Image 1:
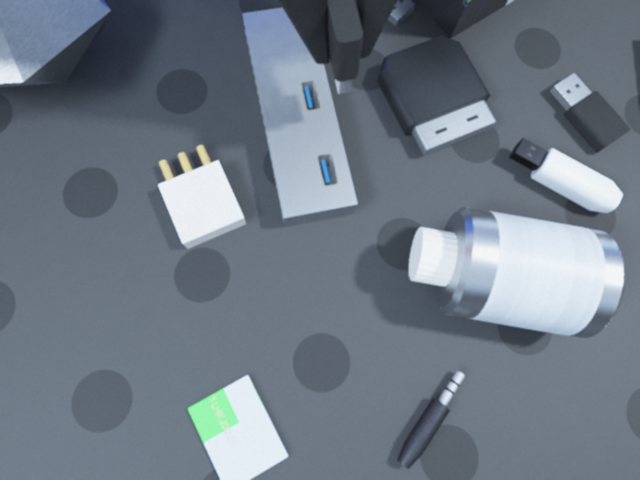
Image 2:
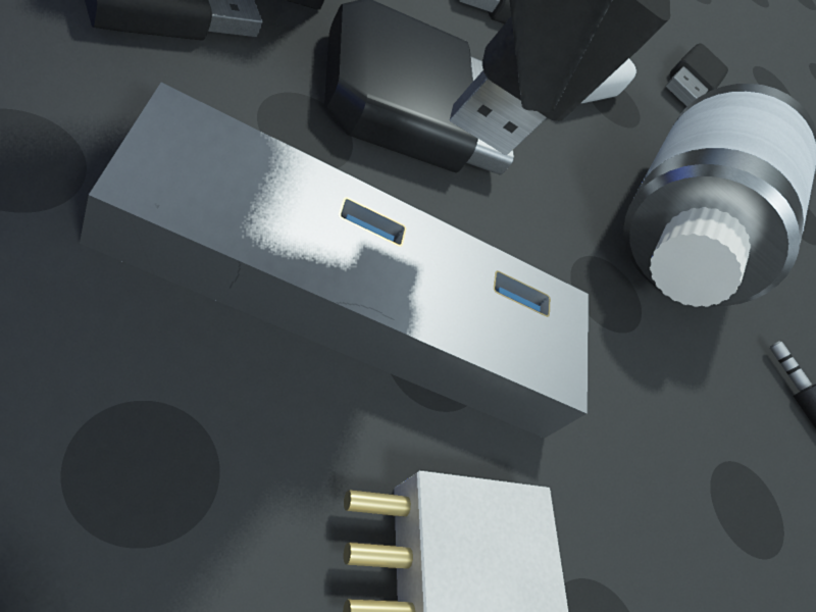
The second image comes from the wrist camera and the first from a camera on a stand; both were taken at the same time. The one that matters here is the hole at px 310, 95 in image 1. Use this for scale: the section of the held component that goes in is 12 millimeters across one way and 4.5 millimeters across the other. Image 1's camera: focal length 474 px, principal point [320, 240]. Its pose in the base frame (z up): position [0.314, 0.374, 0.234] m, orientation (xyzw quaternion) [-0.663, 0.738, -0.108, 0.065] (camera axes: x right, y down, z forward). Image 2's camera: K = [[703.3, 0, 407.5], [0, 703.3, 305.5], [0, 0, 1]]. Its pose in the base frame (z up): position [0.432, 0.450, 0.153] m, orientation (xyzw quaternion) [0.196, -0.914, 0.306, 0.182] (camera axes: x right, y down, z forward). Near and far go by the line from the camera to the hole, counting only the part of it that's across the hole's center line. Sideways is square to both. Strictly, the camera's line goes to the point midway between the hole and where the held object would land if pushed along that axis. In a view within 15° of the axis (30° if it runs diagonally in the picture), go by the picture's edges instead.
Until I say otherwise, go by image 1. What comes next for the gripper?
Tilt the held component's top 3 deg right and 5 deg to the far side, pivoting on its tip. Shift the held component 10.8 mm left and 5.1 mm to the far side. Then slide it straight in.
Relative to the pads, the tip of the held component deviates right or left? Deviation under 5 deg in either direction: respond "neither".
neither
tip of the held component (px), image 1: [340, 77]
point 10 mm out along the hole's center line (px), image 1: [311, 81]
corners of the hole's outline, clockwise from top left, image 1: [301, 83], [313, 81], [320, 108], [307, 110]
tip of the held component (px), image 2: [479, 130]
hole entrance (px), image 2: [373, 222]
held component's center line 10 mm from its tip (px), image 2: [515, 93]
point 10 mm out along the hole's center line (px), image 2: [397, 188]
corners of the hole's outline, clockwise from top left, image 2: [345, 197], [405, 226], [401, 246], [339, 216]
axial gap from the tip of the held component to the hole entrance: 22.4 mm
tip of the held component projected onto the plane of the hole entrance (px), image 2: [418, 208]
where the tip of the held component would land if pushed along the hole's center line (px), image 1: [335, 109]
